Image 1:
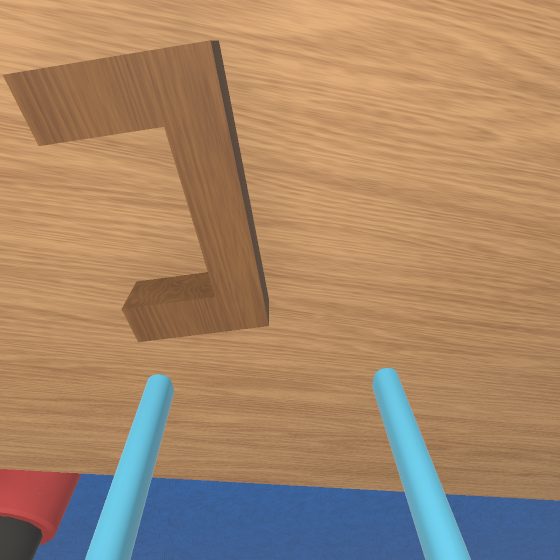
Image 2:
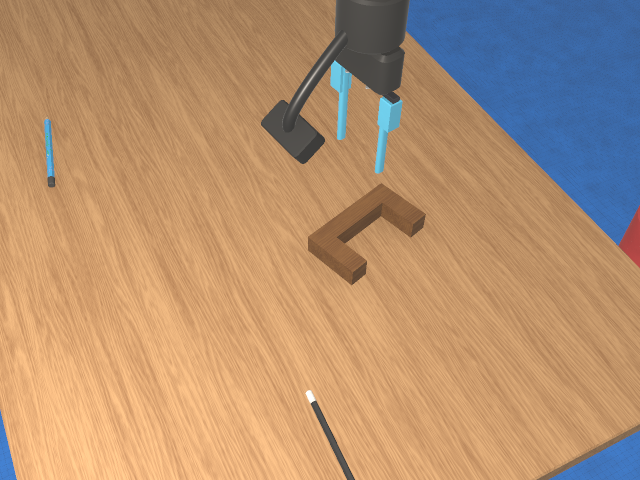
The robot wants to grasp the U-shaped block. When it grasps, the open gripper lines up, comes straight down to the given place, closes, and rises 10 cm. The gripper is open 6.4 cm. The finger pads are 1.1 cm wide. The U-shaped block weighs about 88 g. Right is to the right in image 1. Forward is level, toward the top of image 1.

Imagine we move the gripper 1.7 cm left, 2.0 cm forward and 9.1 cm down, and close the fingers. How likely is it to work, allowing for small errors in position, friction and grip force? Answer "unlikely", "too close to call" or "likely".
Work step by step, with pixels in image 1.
Open fingertips: (173, 211) and (300, 208)
Their height above the table: 0.5 cm
Way in: clear.
The fingers overlap it by 2.0 cm from their tips.
Width at the pads: 2.4 cm
Once gripped, the pads press on it about 5° from head-on.
Weight: about 88 g
Center of mass: (190, 214), 1.6 cm horizontally from the middle of where it's gripped
The pads can hold that.
Answer: likely
